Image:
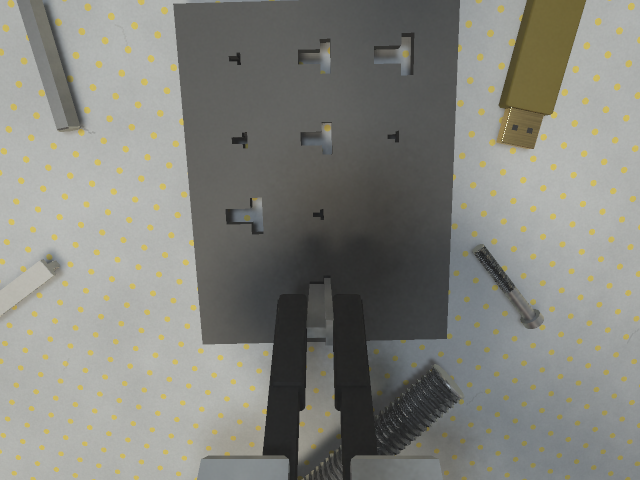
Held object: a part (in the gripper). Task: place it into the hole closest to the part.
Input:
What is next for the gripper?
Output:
It's lined up and straight, so push it straight in.
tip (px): (319, 287)
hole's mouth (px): (320, 285)
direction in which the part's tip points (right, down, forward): [0.00, -0.20, 0.98]
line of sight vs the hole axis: 18 deg
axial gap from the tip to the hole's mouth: 2 mm
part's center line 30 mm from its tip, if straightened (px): (319, 321)
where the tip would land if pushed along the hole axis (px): (319, 285)
